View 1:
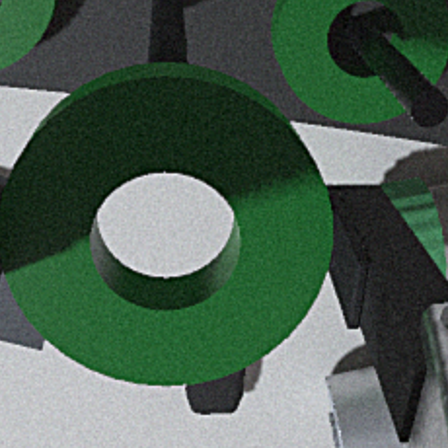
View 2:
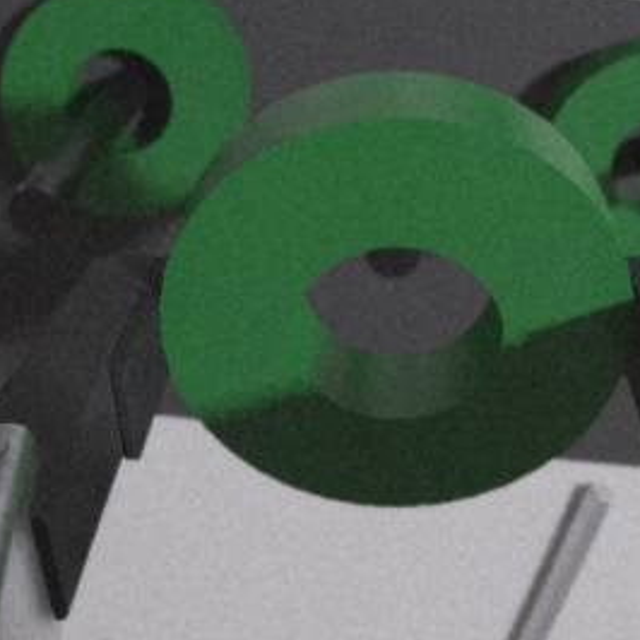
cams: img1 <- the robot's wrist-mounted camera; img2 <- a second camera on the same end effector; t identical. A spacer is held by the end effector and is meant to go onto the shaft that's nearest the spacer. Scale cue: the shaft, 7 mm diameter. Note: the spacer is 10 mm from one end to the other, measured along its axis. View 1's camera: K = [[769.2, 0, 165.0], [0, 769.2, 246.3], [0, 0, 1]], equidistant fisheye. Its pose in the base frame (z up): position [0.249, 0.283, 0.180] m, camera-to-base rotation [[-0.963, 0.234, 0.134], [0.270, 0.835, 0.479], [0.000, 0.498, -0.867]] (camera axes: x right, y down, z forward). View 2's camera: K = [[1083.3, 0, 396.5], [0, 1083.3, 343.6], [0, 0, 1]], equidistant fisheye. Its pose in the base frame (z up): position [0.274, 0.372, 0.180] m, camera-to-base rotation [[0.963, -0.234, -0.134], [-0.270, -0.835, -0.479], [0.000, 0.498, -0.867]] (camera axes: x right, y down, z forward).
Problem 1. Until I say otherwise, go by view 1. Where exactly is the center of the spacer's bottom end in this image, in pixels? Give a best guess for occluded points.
(165, 215)
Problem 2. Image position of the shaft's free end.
(168, 68)
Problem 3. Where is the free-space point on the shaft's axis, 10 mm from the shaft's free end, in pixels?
(168, 87)
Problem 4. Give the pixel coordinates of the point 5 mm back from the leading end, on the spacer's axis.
(165, 229)
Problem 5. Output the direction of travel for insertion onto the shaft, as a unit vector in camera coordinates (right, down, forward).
[0.00, -0.50, 0.87]
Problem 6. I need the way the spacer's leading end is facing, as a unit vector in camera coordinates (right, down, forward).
[0.00, -0.40, 0.92]
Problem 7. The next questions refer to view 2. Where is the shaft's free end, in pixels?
(393, 253)
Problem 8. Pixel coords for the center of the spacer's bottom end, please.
(396, 276)
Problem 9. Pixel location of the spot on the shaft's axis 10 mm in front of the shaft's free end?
(393, 290)
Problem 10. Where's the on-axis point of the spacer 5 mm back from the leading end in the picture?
(396, 306)
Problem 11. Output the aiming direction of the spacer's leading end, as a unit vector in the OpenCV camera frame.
[0.00, -0.59, 0.81]
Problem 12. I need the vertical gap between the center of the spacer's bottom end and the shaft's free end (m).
0.0297 m
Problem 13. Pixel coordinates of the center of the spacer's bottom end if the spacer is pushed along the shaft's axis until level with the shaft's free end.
(396, 165)
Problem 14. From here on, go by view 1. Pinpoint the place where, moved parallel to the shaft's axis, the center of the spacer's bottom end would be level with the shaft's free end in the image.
(165, 134)
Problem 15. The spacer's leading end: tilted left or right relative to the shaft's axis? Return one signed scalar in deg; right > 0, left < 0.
0
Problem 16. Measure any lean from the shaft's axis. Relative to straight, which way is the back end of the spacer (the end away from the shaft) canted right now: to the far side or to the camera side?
Camera side
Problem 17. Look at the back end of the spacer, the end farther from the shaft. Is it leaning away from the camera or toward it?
Toward it
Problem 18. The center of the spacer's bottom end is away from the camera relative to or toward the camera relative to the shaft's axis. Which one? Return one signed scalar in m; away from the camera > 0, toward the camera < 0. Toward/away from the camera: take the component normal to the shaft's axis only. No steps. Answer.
0.0115
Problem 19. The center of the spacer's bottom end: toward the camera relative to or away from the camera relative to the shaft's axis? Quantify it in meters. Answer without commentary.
away, 0.0115 m
